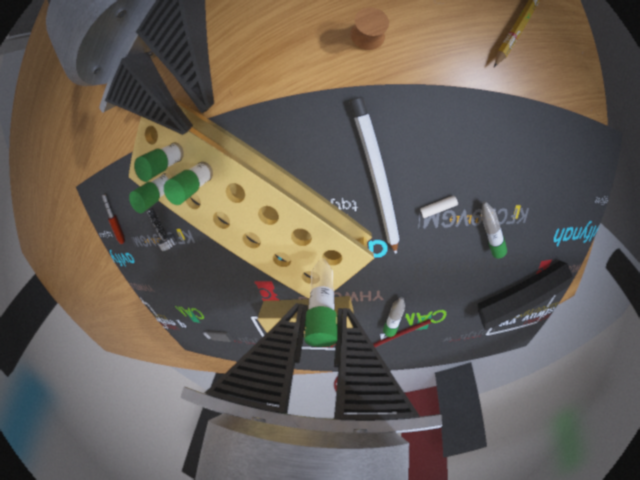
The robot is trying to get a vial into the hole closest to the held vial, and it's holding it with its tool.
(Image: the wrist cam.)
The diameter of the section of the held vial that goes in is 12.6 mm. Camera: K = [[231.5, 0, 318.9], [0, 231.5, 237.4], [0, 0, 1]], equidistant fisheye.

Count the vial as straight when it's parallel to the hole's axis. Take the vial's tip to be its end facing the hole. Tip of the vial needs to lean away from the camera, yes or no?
Yes
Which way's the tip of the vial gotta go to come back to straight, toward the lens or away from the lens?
Away
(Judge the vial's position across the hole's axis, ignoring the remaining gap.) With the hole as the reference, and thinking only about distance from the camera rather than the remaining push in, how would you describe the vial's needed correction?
Further from the camera
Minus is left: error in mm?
-6.1 mm
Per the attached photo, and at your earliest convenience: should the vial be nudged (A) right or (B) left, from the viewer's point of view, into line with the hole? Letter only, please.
A
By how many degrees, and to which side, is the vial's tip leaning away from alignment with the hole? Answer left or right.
5.8 degrees, left
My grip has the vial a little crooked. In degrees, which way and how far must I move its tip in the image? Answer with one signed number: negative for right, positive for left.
-5.8°
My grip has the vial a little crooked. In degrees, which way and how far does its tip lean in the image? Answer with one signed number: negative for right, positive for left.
5.8°
